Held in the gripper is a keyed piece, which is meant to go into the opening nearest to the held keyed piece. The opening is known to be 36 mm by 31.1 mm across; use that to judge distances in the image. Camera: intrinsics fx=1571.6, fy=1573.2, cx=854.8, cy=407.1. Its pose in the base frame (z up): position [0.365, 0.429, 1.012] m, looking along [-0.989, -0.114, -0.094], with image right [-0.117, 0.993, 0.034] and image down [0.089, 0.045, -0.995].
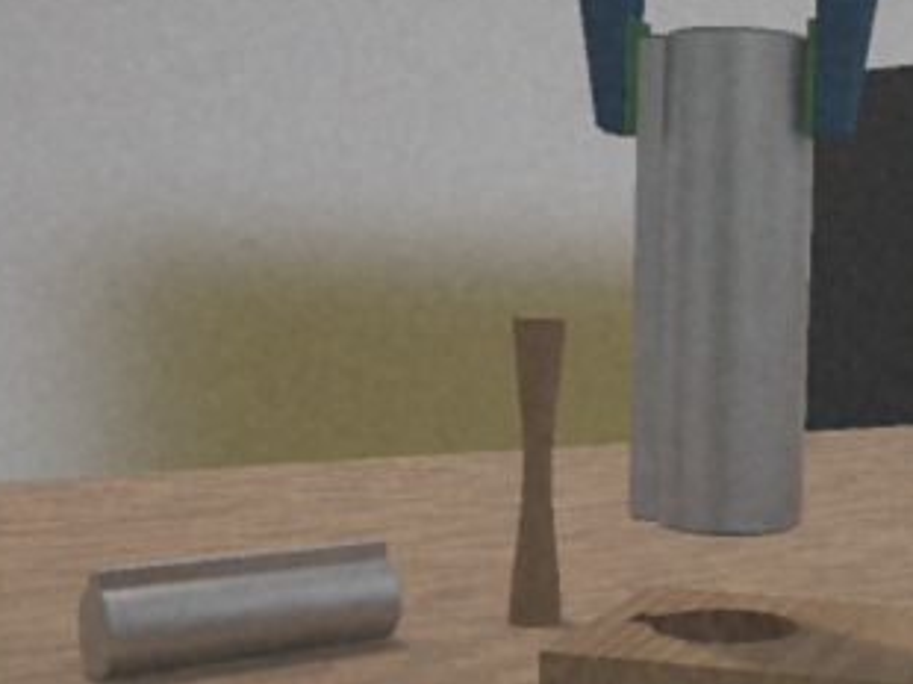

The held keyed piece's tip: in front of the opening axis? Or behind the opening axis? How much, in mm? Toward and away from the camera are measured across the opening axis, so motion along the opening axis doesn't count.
Unclear from this view: probably between 5 mm in front and 7 mm behind. A closer look or another angle would help.

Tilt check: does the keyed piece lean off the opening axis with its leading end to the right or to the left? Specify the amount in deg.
0°

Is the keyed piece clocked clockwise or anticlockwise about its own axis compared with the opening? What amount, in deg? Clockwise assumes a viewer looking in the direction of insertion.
0°

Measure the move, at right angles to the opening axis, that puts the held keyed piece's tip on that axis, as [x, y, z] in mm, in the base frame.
[0.0, 0.0, 0.0]

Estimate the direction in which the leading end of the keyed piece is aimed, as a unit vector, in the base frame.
[0.00, 0.00, -1.00]
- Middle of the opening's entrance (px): (724, 625)
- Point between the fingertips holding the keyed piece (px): (723, 136)
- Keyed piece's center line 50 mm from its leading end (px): (734, 283)
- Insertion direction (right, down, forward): [-0.03, 1.00, 0.09]
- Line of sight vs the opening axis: 77°
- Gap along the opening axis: 21 mm
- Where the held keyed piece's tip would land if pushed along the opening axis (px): (724, 625)
